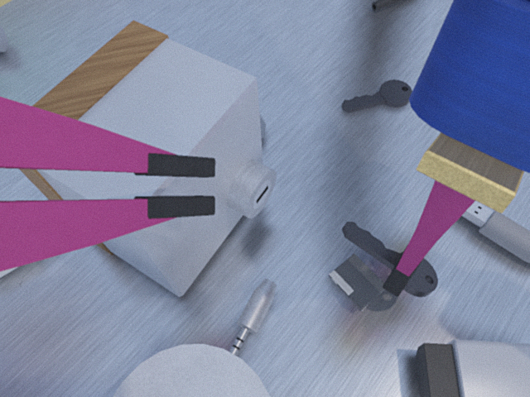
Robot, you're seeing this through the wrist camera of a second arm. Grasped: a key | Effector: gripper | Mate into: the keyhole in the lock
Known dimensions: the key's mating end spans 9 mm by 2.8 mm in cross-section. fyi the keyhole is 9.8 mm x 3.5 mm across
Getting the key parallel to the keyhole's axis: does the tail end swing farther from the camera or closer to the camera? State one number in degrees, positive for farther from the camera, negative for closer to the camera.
-9
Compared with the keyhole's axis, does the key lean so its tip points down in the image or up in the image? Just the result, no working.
Up
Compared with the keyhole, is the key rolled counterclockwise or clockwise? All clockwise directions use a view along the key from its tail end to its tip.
Clockwise
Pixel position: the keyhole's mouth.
(262, 194)
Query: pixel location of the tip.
(343, 225)
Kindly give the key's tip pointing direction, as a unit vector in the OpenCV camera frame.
[-0.81, -0.57, 0.13]
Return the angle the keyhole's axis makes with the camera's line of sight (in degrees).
72
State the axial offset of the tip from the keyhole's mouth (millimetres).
39.1
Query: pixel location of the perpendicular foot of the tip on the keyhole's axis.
(338, 235)
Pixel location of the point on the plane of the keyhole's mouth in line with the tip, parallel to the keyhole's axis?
(266, 184)
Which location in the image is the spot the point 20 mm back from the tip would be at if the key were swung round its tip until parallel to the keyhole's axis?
(387, 248)
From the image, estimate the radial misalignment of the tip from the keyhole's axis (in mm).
4.9
